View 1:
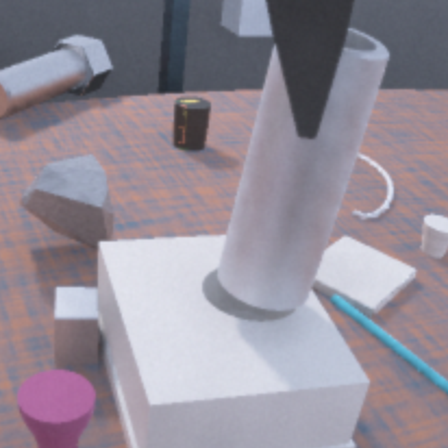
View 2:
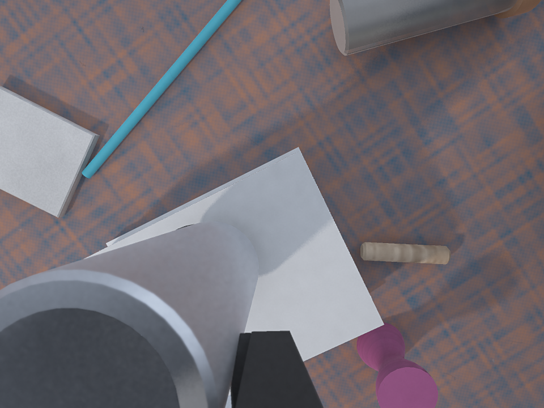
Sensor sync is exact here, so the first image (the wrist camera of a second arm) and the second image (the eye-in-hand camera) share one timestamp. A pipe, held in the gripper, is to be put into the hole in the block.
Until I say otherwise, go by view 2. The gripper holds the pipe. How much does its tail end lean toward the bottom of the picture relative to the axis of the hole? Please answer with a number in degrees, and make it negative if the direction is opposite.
-6

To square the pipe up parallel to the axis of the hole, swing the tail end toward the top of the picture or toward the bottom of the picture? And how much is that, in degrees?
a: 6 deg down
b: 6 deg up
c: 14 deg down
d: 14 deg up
a

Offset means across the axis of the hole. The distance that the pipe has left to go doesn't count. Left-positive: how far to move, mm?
6.2 mm

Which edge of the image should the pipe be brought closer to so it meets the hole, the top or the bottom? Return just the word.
bottom

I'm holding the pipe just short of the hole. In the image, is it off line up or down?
up
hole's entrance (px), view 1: [251, 291]
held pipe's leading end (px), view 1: [263, 280]
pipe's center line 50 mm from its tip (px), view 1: [301, 153]
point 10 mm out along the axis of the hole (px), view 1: [255, 268]
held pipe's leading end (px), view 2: [211, 268]
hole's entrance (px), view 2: [200, 271]
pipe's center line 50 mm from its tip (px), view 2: [171, 311]
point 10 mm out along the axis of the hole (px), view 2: [194, 279]
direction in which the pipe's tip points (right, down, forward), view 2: [0.02, -0.02, 1.00]
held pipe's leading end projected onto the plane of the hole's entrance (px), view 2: [216, 261]
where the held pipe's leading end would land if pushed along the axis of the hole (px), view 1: [259, 302]
